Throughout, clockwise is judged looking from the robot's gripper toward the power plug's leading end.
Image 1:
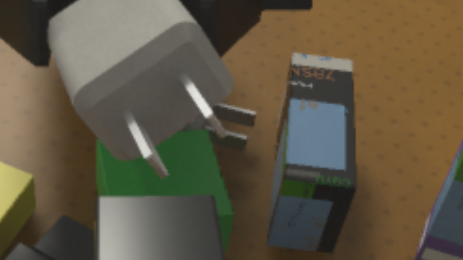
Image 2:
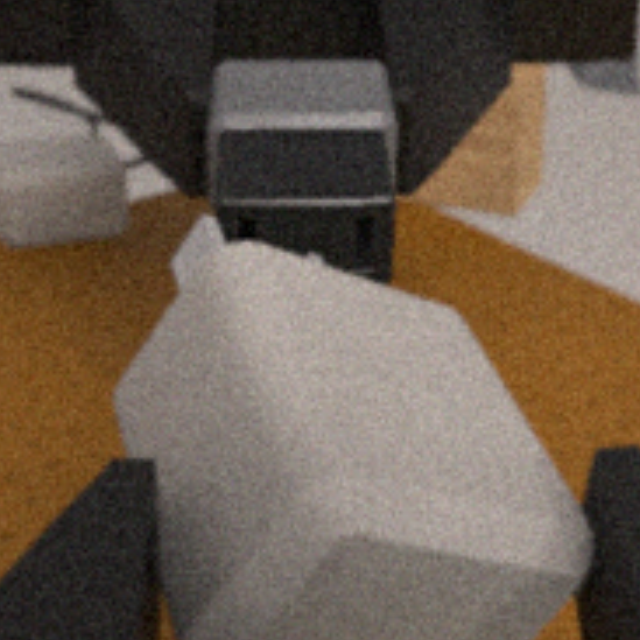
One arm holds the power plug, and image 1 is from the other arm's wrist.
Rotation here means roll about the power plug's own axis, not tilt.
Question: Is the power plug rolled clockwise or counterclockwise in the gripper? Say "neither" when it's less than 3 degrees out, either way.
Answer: Clockwise
